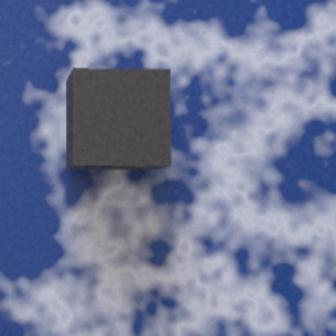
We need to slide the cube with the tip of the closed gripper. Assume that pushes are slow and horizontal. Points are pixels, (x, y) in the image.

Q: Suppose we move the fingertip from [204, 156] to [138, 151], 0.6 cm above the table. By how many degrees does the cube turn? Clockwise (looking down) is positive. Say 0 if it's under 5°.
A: 30
